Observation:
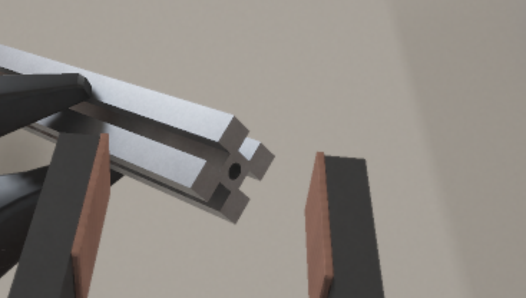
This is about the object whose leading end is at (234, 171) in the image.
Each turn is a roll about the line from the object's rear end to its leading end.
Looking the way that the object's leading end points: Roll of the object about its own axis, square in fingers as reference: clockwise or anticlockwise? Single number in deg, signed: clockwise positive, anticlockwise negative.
15
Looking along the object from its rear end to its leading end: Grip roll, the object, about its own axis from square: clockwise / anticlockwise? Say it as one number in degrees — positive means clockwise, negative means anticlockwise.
15
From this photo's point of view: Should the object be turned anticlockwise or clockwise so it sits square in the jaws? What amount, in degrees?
clockwise, 15°
